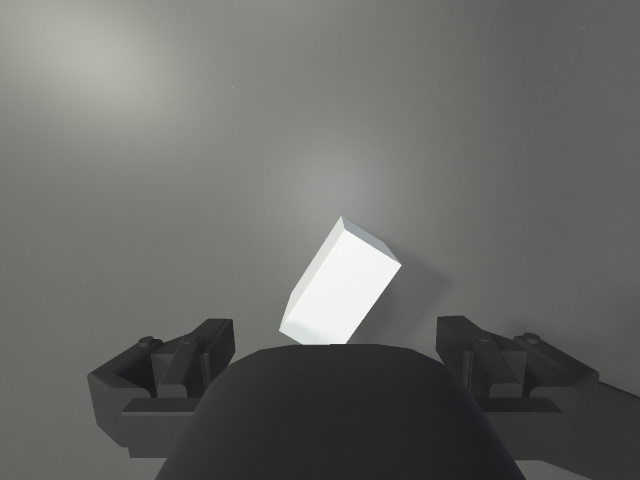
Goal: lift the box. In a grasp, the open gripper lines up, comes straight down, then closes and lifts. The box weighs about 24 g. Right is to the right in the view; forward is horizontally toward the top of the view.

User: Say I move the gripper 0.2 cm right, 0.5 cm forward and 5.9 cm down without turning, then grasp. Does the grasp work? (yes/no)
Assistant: yes

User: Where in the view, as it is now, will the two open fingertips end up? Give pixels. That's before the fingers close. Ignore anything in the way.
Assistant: (268, 277) and (407, 275)

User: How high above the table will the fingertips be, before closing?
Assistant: 1.7 cm

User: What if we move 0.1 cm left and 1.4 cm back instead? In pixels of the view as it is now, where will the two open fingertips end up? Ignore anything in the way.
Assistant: (235, 365) and (432, 364)

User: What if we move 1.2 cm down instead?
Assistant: (242, 321) and (426, 319)

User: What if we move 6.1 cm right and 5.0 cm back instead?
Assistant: (379, 442) and (571, 443)

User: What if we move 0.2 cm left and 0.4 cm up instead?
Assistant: (225, 339) and (433, 338)

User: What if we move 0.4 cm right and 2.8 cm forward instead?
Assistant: (240, 270) and (452, 266)

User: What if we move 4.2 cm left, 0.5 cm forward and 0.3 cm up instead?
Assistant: (129, 325) and (331, 323)

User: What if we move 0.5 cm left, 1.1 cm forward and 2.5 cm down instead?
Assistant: (240, 287) and (410, 285)

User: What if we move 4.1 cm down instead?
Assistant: (257, 296) and (410, 294)
